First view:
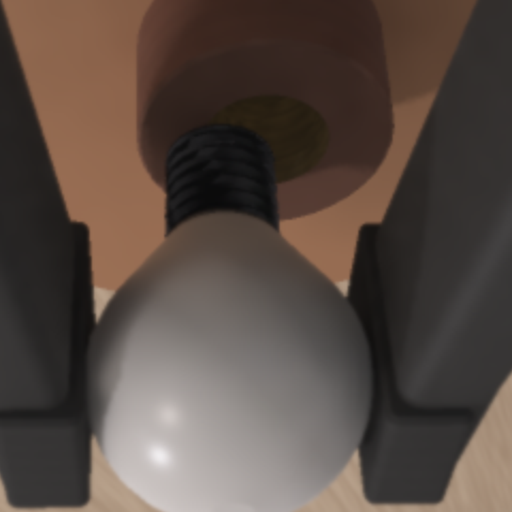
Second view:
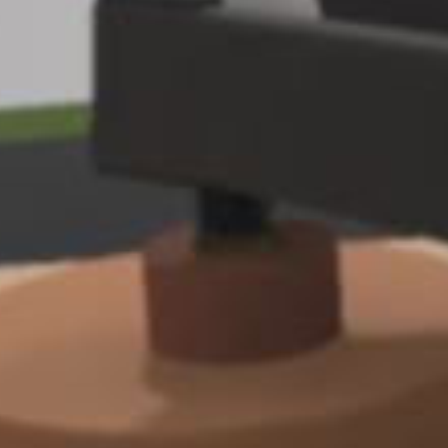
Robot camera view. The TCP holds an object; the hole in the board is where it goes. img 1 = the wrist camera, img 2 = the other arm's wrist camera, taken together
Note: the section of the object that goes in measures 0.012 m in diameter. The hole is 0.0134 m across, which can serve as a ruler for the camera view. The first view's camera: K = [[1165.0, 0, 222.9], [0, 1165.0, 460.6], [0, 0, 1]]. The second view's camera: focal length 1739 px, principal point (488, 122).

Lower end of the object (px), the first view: (219, 160)
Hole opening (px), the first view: (265, 142)
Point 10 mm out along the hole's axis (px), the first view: (270, 217)
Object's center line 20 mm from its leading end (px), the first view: (225, 315)
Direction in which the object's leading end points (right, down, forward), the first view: [-0.03, -0.89, 0.46]
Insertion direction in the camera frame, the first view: [-0.03, -0.89, 0.46]
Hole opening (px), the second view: (240, 241)
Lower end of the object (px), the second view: (236, 231)
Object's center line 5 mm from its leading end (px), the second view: (233, 196)
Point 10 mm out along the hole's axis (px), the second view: (235, 171)
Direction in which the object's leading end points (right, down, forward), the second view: [0.04, 0.98, 0.21]
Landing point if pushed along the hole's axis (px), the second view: (236, 231)
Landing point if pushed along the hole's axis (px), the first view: (219, 159)
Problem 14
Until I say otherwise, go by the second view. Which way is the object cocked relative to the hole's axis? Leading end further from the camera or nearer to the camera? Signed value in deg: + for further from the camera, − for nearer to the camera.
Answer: -0.1
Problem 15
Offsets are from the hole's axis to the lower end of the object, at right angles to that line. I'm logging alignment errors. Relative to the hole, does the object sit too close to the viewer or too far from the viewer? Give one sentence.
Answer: It sits too far from the viewer.
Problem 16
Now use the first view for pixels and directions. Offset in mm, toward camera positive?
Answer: -2.2 mm
